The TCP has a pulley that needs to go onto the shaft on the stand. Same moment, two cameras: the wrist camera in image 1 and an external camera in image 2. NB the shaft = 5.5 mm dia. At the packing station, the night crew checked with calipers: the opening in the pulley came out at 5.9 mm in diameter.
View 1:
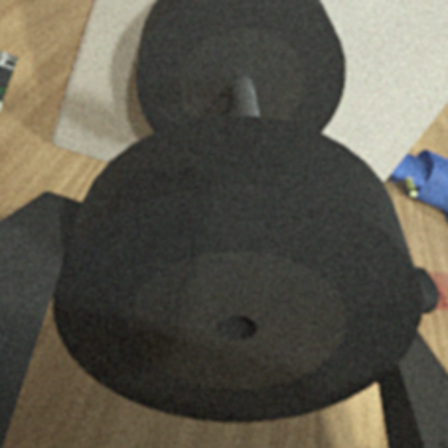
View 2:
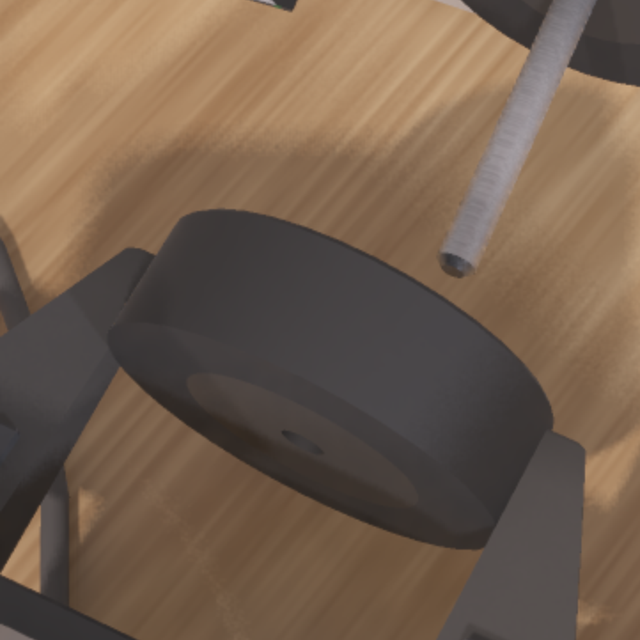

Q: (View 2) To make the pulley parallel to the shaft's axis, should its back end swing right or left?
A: right

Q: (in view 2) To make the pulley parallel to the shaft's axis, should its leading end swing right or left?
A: left

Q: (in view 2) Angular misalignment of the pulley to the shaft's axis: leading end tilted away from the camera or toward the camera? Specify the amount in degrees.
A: 2 deg toward

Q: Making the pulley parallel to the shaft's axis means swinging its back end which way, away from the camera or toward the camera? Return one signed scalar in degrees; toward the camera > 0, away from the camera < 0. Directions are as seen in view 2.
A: +2

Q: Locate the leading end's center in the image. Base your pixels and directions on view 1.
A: (237, 249)

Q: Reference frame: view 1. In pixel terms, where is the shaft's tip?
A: (264, 216)

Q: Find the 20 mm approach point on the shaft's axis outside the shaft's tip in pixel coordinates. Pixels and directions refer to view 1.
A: (279, 297)

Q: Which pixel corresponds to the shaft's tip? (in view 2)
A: (452, 271)

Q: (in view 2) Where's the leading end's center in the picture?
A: (366, 330)

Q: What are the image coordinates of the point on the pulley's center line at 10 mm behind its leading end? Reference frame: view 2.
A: (328, 396)

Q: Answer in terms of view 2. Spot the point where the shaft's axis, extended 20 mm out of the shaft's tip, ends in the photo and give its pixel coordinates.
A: (391, 406)

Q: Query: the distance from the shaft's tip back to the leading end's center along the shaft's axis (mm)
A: 11.7

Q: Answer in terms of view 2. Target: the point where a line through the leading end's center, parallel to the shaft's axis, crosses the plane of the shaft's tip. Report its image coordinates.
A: (402, 253)

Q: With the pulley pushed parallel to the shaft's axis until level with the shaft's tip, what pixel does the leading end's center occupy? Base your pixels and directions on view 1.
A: (232, 204)

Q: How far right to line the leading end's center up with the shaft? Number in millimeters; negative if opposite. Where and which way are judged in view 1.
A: +5.7

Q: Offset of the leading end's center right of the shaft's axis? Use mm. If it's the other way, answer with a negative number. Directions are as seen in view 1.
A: -5.7

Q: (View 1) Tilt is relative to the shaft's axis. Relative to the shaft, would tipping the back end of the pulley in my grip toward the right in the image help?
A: Yes
